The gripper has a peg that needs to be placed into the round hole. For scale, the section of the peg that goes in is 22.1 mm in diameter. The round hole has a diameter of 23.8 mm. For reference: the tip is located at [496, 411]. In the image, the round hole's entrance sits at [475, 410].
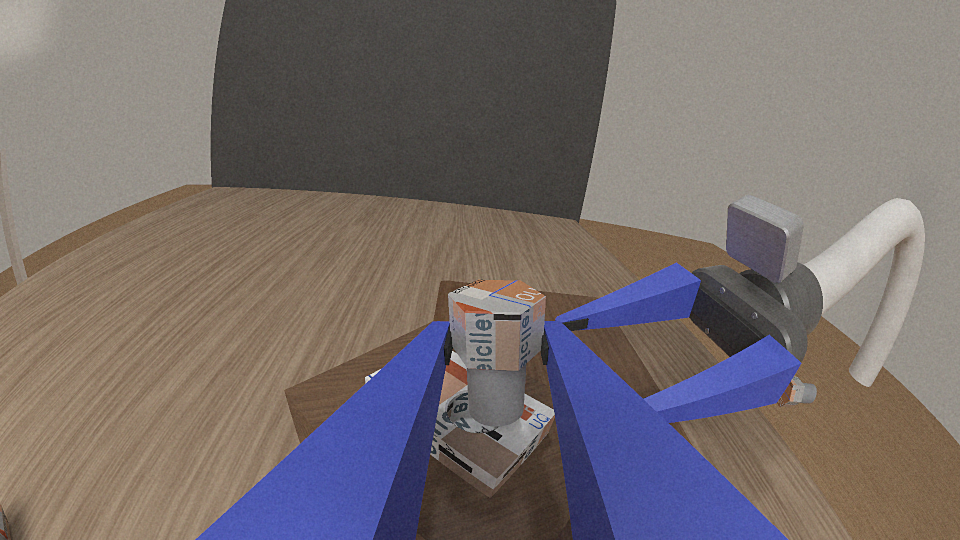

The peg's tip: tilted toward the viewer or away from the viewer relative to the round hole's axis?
Toward

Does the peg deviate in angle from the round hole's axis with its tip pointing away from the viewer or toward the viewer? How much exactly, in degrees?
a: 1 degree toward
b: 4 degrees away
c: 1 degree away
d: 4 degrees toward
d

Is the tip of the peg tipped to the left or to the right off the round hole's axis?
Right

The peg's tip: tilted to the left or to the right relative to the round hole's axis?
Right

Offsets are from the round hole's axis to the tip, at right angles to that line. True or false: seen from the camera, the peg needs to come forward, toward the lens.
False

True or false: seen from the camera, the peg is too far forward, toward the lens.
True

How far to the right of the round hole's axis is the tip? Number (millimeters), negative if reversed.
8.4

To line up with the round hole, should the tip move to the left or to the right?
Left

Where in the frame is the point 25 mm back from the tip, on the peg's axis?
[496, 361]

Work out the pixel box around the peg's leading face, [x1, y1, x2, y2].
[473, 397, 518, 426]

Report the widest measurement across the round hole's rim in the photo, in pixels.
57 px

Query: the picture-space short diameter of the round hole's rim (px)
40 px

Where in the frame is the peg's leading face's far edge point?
[498, 397]

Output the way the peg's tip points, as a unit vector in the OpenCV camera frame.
[0.02, 0.95, 0.31]

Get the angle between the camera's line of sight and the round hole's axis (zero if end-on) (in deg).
44 degrees

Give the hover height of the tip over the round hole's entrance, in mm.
3.8 mm

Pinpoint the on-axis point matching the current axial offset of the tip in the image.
[476, 404]

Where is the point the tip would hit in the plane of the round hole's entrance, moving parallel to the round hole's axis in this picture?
[494, 417]
